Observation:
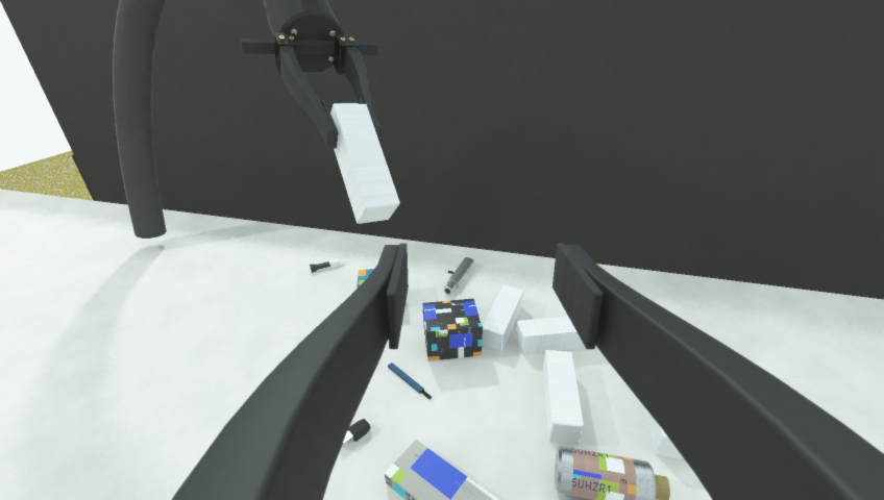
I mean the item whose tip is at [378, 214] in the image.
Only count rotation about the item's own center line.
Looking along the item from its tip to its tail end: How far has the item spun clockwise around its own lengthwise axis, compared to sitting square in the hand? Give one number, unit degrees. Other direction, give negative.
5
